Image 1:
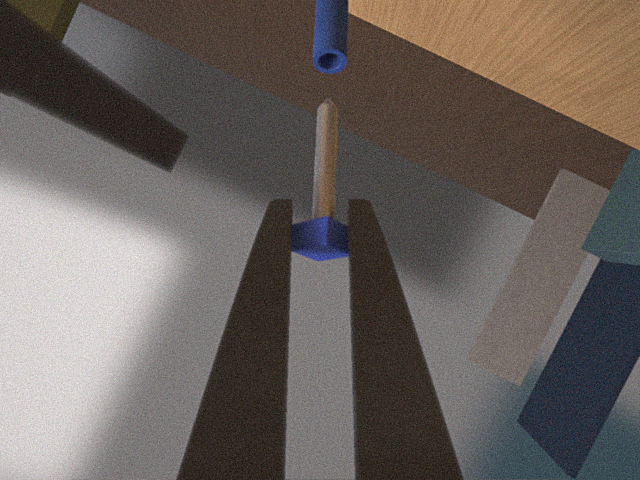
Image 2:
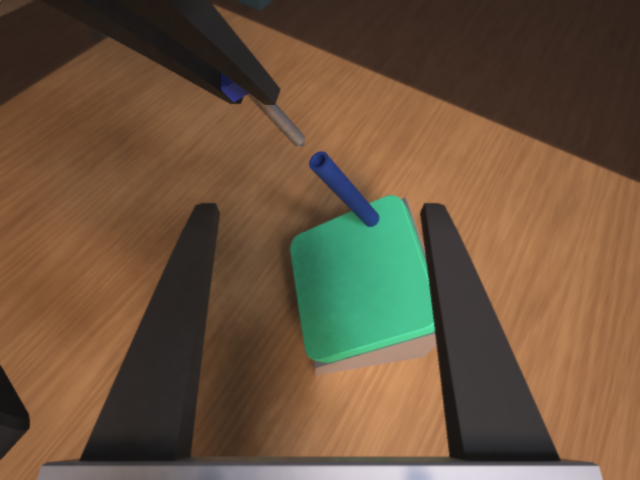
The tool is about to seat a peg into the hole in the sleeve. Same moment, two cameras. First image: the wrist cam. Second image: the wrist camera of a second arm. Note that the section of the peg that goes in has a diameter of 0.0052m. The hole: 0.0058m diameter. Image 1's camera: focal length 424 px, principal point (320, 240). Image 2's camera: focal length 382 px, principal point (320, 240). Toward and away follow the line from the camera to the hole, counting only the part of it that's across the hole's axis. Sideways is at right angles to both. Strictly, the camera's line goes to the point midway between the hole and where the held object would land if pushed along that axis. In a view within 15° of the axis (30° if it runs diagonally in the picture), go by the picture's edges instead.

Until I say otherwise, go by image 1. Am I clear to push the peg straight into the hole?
Yes. It's lined up and straight, so push it straight in.
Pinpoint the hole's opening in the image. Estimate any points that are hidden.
(329, 61)
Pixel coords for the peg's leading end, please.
(328, 99)
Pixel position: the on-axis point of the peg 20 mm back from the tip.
(325, 171)
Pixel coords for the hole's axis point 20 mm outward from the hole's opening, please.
(327, 128)
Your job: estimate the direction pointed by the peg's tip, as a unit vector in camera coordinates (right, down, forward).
[0.04, -0.95, 0.31]
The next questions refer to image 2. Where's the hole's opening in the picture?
(318, 160)
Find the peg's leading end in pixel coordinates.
(303, 144)
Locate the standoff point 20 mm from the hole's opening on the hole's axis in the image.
(291, 131)
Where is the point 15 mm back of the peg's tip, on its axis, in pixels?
(281, 120)
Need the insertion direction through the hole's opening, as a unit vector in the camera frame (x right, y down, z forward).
[0.48, 0.36, 0.80]
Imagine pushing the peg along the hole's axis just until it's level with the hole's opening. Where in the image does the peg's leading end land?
(318, 161)
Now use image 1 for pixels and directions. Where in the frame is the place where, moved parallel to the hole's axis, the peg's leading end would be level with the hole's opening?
(329, 61)
